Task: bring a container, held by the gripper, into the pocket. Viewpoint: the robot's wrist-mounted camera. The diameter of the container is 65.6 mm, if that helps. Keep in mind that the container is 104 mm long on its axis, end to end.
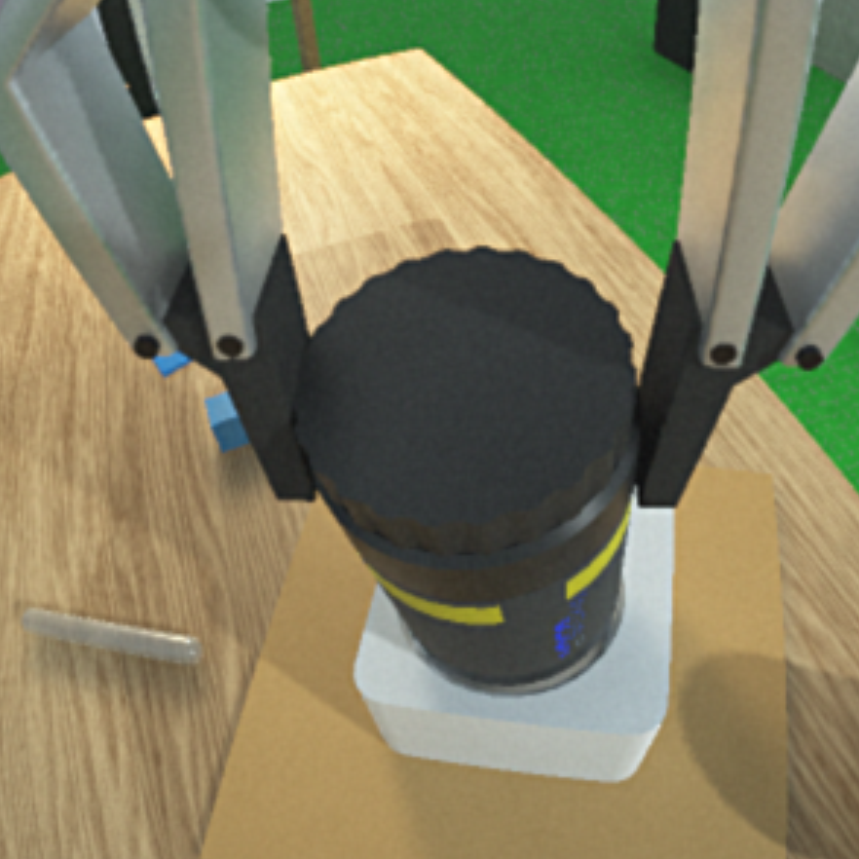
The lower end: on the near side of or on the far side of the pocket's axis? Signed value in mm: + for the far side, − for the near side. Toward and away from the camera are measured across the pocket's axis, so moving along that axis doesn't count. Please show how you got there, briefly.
Lower end at (509, 581), pocket at (510, 589)
Gap along the axis ≈ 5.5 mm
Pushed straight in, it lands at (510, 590)
Its miss has a component of 0.9 px to the near side
Scale that way ≈ 2.83 px/mm
Offset = 0.9 / 2.83 = 0.3 mm
=> -0.3
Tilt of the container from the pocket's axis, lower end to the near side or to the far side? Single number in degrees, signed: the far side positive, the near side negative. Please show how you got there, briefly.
If it were straight, the container would be seen about 30° from end-on
It's seen about 22° from end-on
Its tail end leans 30 - 22 = 8° to the near side, so its lower end points to the far side
=> 8
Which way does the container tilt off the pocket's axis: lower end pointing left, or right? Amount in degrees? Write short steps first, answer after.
Lower end at (509, 581)
50 mm back along its center line: (492, 506)
If it were straight, that would be at (507, 478)
The difference has a component of 15.7 px left
At about 4.13 px/mm, that's 15.7 / 4.13 = 3.8 mm
Its tail end leans asin(3.8 / 50) = 4° that way, so its lower end points right
=> 4° right
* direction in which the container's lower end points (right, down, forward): [0.10, 0.47, 0.88]
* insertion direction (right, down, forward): [0.03, 0.60, 0.80]
